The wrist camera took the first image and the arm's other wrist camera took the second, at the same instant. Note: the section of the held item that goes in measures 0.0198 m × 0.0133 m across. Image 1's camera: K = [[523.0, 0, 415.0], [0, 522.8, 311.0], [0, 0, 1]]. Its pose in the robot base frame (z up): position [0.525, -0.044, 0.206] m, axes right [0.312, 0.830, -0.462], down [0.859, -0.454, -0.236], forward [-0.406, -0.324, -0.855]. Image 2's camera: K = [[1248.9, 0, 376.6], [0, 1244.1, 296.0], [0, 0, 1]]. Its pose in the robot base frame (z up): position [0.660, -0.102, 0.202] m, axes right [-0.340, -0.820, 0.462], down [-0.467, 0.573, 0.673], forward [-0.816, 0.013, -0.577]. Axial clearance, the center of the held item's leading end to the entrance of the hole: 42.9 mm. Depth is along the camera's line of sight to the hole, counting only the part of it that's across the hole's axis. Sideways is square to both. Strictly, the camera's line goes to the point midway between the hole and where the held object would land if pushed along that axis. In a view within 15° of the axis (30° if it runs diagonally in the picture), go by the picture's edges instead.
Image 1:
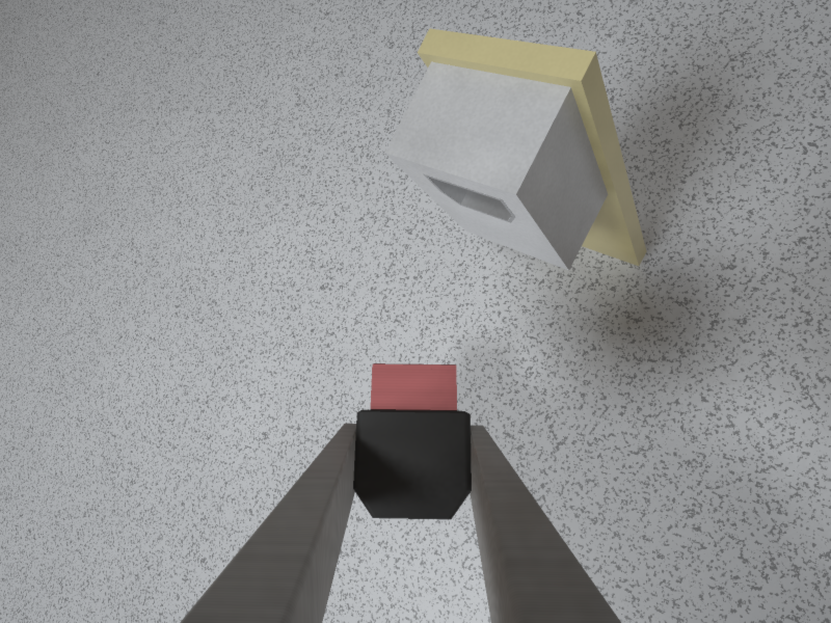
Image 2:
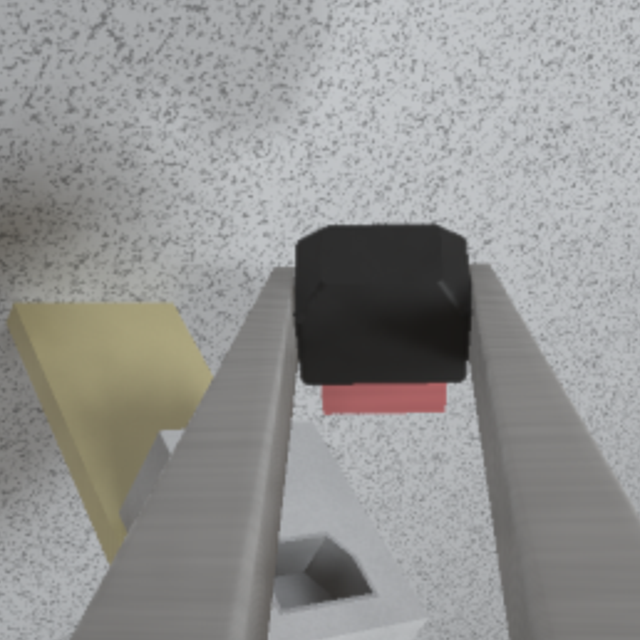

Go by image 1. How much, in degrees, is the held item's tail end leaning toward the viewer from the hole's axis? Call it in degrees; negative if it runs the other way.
20
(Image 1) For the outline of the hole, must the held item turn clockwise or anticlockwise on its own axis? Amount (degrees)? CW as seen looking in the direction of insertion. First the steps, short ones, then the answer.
Across its leading end, its midline runs from (374, 369) to (454, 370)
Matched to the hole, that would run from (380, 373) to (451, 366)
So it's rolled about 26° clockwise
=> 26 degrees anticlockwise
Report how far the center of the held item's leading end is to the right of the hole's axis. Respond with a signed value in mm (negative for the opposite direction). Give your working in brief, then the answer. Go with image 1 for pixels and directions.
Leading end at (414, 369), hole at (473, 200)
Gap along the axis ≈ 42.9 mm
Pushed straight in, it lands at (493, 215)
Its miss has a component of 24.7 px to the right
Scale that way ≈ 4.11 px/mm
Offset = 24.7 / 4.11 = 6.0 mm
=> 6.0
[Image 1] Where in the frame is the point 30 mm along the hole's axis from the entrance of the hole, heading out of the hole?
(416, 312)
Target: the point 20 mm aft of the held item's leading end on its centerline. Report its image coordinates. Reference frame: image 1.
(413, 453)
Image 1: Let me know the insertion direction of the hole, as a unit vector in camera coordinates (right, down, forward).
[0.46, -0.89, 0.00]
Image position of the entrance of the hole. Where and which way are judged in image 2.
(312, 570)
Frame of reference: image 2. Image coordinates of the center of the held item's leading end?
(383, 379)
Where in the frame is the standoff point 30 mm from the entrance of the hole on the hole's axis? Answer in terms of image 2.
(383, 460)
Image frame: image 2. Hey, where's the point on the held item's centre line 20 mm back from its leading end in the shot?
(382, 309)
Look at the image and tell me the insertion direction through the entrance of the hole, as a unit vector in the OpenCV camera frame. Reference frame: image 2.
[-0.43, 0.74, 0.52]
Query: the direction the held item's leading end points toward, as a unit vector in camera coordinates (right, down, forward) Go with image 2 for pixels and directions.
[0.01, 0.59, 0.81]
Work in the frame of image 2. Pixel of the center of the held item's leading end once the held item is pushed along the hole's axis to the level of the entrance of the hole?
(282, 544)
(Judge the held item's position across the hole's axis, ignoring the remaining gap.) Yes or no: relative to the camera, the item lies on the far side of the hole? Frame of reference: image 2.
Yes
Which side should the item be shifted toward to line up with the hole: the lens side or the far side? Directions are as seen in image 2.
the lens side
